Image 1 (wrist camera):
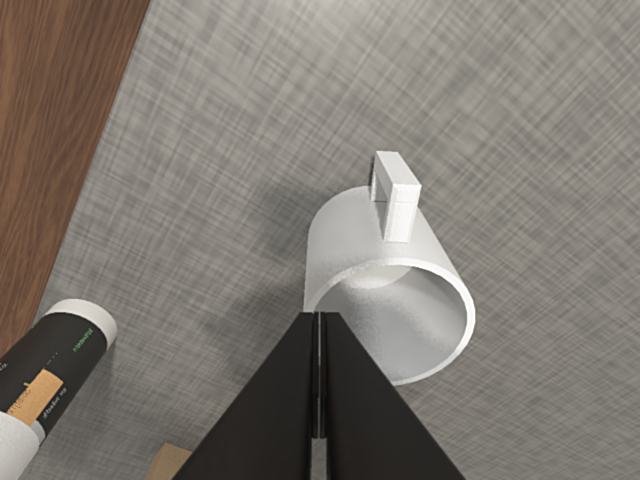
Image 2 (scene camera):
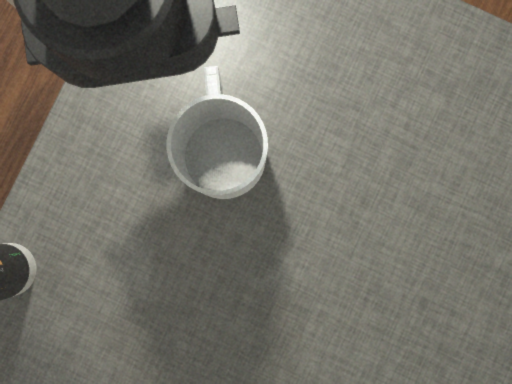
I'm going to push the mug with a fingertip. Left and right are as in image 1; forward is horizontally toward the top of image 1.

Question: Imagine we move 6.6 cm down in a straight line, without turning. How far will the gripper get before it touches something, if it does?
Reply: All the way
